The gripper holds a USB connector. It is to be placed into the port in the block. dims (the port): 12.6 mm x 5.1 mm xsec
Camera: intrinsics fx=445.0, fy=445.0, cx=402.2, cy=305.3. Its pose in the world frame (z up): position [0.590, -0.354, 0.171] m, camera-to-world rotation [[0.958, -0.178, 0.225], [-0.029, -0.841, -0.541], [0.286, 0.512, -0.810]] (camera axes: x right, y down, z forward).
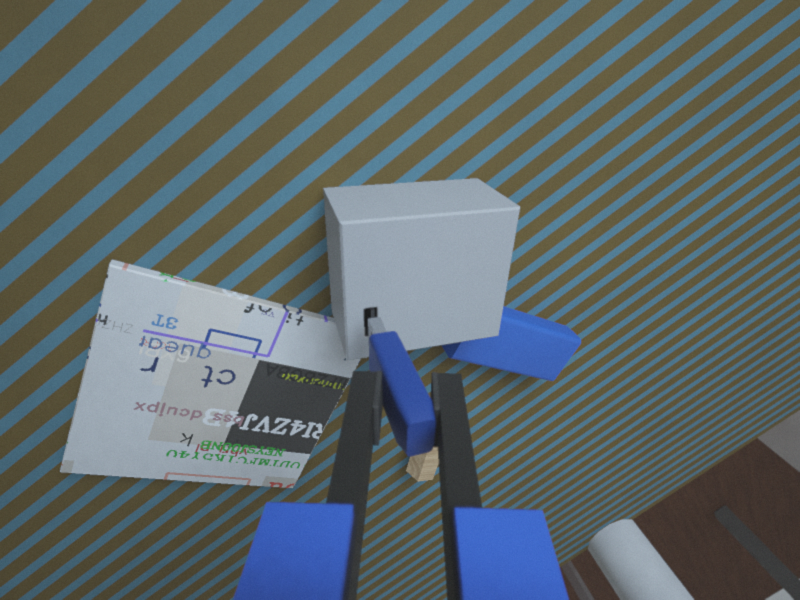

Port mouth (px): (370, 321)
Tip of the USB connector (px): (374, 331)
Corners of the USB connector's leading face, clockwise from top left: (367, 318), (380, 316), (380, 343), (368, 345)
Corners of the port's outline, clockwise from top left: (363, 308), (377, 306), (377, 334), (364, 336)
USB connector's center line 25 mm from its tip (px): (393, 375)
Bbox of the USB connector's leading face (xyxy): [367, 316, 380, 345]
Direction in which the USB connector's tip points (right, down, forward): [-0.29, -0.51, 0.81]
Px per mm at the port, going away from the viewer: 2.2
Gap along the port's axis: 6.3 mm
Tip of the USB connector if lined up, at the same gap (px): (374, 331)

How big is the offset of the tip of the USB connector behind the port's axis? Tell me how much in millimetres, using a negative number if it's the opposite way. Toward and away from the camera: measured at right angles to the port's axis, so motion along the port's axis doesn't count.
-0.2

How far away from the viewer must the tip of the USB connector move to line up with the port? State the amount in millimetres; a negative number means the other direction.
0.2

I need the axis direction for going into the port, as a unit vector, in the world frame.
[0.00, 0.00, -1.00]

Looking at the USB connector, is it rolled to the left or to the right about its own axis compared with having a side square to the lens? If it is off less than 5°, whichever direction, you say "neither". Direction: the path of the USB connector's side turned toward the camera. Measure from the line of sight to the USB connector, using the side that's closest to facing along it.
Right
